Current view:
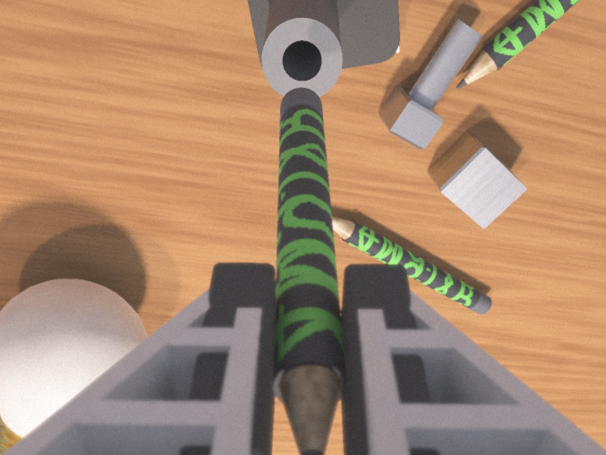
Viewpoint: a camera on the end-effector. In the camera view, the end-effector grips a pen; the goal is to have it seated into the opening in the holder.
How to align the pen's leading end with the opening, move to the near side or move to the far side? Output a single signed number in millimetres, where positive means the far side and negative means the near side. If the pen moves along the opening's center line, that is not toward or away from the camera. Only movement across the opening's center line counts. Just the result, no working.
-0.9

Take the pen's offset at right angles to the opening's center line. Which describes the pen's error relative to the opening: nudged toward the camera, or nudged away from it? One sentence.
It's nudged away from the camera.

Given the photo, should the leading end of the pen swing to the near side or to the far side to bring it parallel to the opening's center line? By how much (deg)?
0.4° to the far side

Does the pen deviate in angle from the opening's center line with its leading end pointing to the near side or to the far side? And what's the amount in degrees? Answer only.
0.4° to the near side

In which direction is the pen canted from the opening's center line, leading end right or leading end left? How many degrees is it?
1.3° left

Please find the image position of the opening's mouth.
[302, 61]

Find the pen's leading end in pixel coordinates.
[301, 106]

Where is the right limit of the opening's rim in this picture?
[321, 61]

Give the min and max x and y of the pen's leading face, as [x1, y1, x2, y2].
[285, 90, 317, 121]

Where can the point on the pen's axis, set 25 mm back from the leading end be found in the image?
[303, 164]

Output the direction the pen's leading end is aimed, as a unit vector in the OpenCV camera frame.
[-0.01, -0.69, 0.73]

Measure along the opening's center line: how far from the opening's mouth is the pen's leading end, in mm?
23.6 mm

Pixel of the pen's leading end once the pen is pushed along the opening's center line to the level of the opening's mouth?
[302, 65]

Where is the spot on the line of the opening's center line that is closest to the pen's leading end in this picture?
[301, 102]
